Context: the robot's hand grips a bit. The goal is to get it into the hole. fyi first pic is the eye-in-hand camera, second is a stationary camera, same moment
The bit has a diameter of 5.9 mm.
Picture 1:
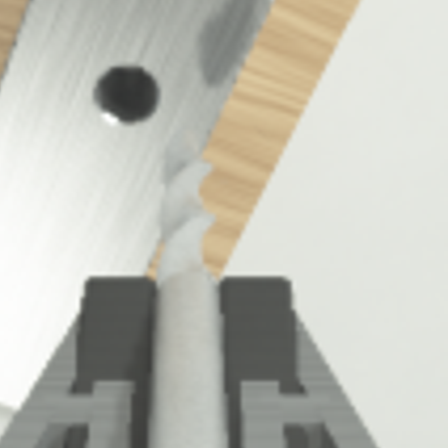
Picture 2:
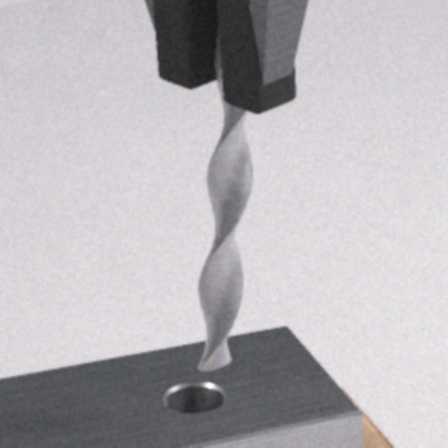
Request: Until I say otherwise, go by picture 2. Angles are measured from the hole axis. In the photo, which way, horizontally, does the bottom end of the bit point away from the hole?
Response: Left
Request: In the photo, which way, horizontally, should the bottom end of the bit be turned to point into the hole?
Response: Right
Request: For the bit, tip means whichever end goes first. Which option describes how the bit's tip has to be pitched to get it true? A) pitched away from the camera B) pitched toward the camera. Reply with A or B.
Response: A
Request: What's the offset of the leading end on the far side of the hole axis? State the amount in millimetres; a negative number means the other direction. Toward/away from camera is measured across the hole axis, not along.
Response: -7.8
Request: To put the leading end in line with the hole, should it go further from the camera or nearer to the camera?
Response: further
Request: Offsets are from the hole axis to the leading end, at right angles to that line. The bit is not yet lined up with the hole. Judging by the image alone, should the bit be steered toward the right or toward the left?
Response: Toward the left
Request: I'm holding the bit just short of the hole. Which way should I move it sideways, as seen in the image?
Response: Left.
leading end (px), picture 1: (187, 147)
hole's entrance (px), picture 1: (127, 95)
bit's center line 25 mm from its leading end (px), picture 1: (187, 232)
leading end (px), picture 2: (214, 363)
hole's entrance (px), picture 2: (195, 397)
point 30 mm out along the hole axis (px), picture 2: (192, 191)
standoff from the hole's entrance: 9.0 mm
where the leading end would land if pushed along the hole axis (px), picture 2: (215, 425)
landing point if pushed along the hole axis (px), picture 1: (187, 116)
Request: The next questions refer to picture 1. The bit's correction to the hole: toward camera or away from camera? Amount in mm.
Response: Toward camera, 2.5 mm.
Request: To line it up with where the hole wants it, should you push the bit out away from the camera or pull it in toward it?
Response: Pull in
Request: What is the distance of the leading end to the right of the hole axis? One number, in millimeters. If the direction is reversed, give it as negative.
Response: 7.8
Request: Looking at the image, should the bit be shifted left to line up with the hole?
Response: Yes
